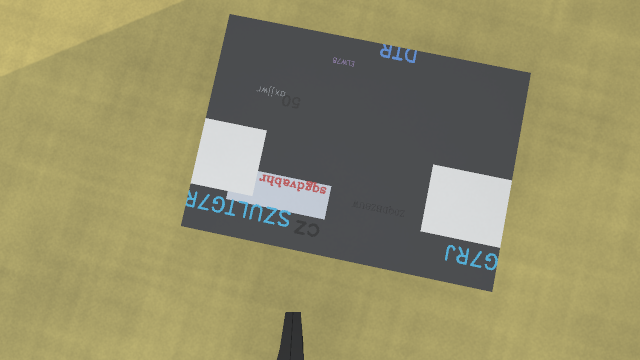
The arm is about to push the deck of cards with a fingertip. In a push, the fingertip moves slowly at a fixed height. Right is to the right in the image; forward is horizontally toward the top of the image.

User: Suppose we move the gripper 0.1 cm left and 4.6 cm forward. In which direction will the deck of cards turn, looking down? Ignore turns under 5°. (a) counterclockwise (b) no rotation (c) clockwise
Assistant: c

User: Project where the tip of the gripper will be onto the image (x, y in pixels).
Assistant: (290, 163)

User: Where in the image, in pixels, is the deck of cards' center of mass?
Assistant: (355, 153)

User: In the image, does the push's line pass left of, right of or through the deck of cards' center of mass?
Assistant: Left of it
